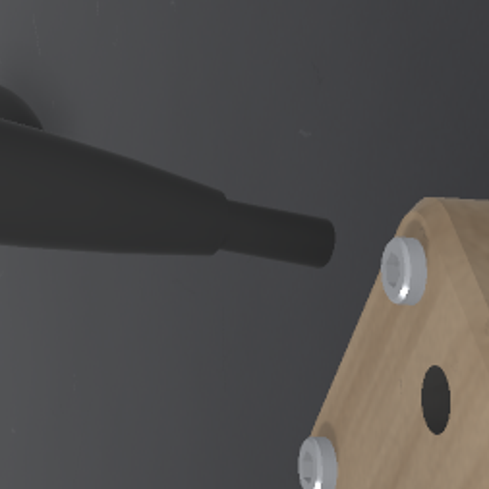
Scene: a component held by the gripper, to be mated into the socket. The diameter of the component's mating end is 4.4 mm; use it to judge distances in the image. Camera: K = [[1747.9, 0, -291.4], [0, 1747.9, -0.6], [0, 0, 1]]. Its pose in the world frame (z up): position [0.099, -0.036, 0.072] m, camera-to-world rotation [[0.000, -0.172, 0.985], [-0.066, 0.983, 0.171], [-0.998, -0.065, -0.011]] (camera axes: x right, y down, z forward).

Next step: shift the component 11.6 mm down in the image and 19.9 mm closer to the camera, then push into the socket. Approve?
No. Swing the component's tail end 7° down in the image and 5° farther from the camera, pivoting on its leading end. Then make that move, and push it straight in.
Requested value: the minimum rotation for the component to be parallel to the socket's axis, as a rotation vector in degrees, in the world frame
[-8, 3, 0]
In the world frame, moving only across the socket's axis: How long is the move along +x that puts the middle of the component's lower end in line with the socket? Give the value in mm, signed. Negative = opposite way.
-22.6
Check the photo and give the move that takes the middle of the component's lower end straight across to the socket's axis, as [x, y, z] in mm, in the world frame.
[-22.6, 4.6, 0.0]
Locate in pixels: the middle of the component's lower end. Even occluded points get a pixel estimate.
(323, 243)
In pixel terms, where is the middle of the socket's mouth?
(435, 399)
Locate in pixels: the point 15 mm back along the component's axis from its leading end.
(155, 211)
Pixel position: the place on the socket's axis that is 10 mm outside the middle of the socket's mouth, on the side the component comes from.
(299, 391)
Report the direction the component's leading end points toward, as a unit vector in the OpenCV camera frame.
[0.98, 0.19, 0.09]
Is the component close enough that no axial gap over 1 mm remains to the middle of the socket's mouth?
yes
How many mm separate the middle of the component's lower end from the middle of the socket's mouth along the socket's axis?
1.0 mm
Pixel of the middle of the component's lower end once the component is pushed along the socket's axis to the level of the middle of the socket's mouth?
(334, 244)
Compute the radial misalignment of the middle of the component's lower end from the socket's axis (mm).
23.0
